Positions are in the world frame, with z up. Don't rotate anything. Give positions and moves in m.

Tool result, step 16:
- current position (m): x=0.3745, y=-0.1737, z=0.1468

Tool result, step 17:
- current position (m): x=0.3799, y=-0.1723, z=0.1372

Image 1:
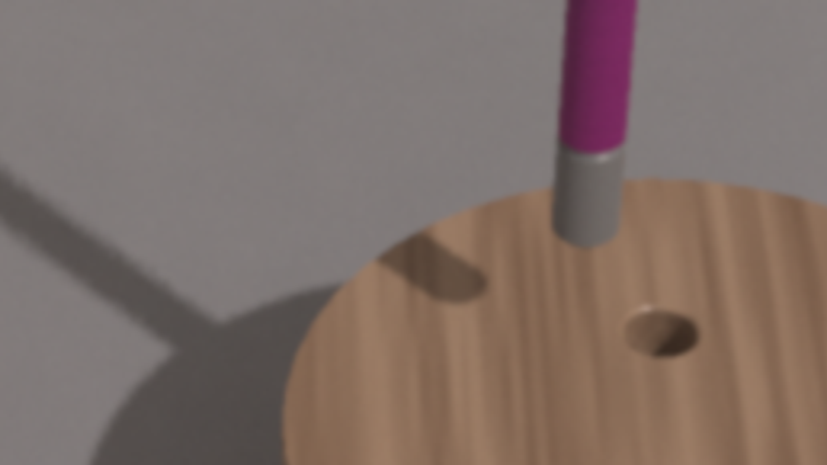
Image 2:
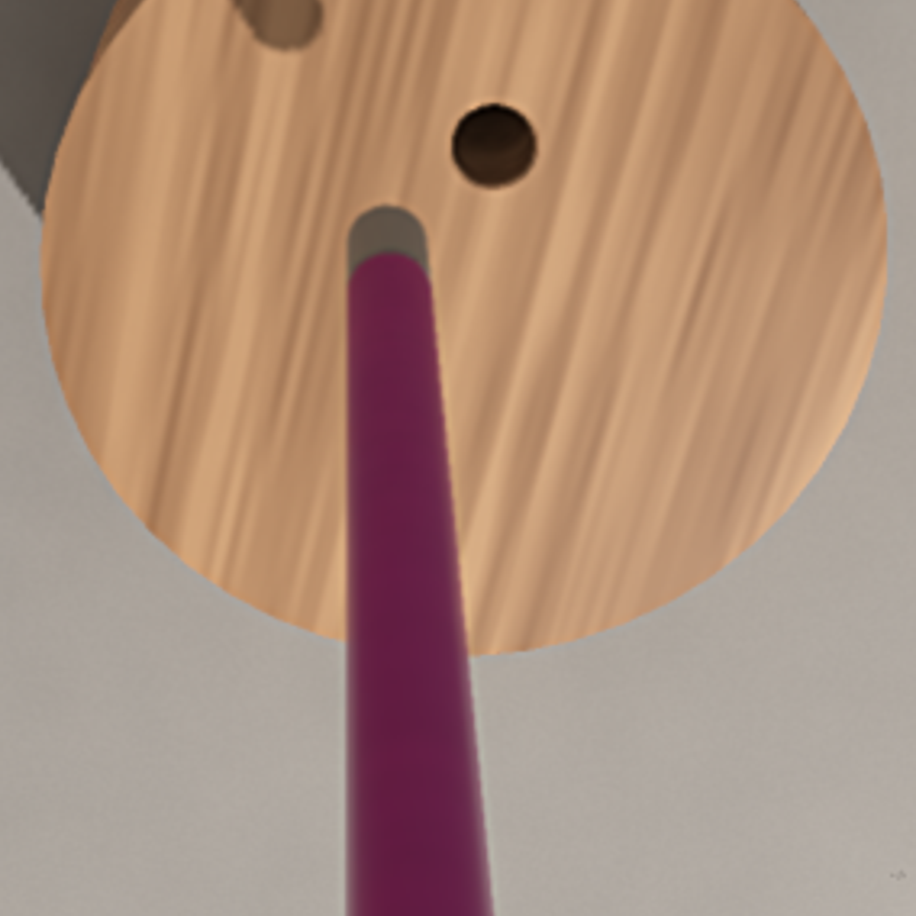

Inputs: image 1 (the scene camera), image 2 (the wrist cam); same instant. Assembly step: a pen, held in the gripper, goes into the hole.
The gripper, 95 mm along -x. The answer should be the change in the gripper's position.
x=-0.0950, y=0.0000, z=0.0000
